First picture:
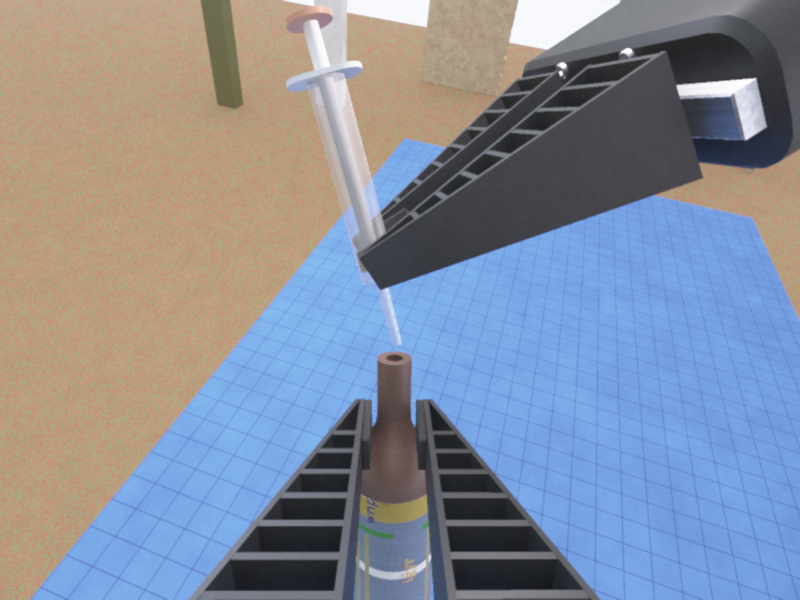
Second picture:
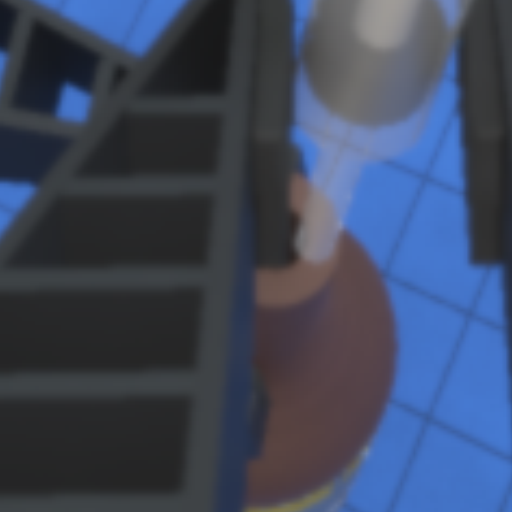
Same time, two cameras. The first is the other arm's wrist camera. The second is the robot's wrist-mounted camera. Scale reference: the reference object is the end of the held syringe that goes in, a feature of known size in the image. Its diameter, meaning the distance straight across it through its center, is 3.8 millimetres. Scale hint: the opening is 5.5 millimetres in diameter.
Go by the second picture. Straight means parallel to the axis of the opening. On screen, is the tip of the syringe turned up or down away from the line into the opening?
down
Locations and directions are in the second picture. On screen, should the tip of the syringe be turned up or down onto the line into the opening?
up
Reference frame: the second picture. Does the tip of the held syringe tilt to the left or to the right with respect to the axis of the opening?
left
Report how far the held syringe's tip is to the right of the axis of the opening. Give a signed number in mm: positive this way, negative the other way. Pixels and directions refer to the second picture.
+3.1
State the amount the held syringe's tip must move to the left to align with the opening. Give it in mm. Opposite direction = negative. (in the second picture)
+3.1
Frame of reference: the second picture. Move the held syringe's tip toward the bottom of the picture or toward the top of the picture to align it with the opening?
up
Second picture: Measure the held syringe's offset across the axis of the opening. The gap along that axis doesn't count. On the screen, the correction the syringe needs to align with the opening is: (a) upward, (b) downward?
(a) upward
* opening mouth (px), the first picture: [394, 357]
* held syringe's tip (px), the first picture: [397, 343]
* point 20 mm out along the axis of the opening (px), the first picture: [395, 297]
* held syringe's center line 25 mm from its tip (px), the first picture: [377, 270]
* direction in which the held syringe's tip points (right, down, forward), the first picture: [0.25, 0.94, 0.22]
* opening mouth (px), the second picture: [276, 237]
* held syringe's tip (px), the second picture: [314, 244]
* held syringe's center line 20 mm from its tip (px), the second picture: [355, 112]
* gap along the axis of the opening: 3.5 mm
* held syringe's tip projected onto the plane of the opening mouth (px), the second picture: [311, 255]
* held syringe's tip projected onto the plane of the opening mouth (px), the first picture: [397, 354]
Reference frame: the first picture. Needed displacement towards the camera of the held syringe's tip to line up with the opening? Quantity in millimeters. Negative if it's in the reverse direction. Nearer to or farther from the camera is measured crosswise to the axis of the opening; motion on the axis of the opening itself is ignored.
+3.3
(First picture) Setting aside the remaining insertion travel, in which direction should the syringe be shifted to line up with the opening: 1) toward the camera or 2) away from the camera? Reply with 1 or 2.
1
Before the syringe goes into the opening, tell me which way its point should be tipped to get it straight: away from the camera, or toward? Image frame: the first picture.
Away
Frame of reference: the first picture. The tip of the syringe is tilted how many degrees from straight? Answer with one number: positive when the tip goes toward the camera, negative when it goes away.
+2.7°
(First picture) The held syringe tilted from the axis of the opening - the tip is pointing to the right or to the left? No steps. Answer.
right
